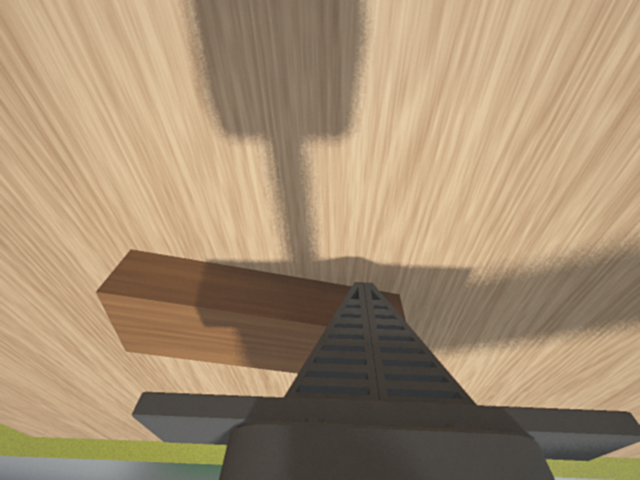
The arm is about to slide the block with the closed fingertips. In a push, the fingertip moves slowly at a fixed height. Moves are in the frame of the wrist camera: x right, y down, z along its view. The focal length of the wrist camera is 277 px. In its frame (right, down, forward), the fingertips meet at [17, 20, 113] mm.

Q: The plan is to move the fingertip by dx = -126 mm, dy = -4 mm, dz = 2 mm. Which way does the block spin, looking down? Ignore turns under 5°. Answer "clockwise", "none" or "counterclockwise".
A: none
